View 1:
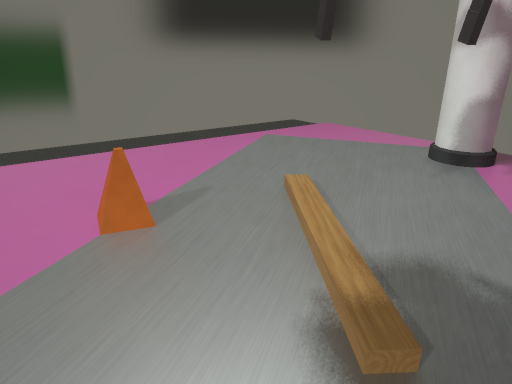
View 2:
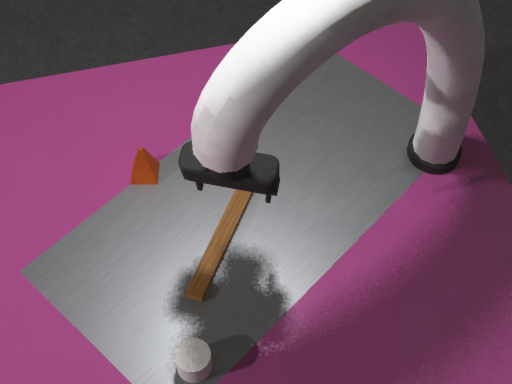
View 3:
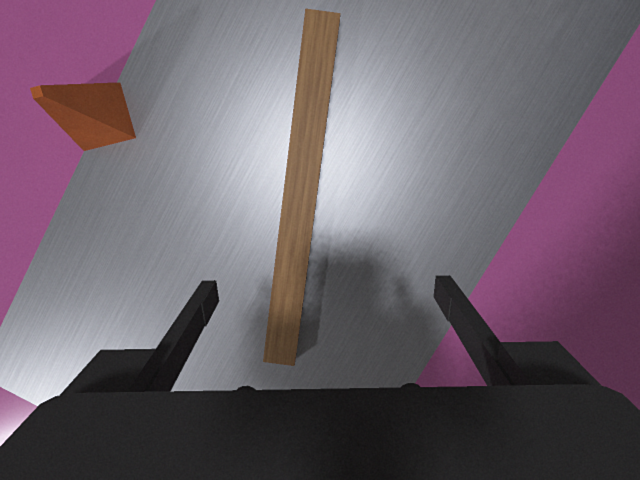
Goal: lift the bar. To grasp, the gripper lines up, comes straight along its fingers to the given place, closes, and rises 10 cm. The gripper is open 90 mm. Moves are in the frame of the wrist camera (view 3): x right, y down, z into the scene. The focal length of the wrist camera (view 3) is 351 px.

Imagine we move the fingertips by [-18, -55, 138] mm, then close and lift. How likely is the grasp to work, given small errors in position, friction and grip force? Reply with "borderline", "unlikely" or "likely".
likely

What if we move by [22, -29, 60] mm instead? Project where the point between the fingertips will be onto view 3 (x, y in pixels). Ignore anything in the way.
[361, 225]

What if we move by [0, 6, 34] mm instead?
[324, 291]
